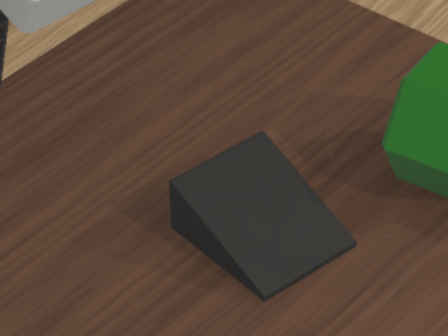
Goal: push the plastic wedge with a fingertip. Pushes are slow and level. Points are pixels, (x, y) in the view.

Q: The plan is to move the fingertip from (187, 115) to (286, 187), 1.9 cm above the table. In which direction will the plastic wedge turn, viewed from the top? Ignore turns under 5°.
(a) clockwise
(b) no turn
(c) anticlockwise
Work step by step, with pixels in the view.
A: In the view, it goes mostly right.
The center of mass is at (250, 211). Projected to the push's height, it's at (250, 196).
The push's line passes above the center of mass.
Pushing right, above the center of mass, turns it clockwise.
Answer: a
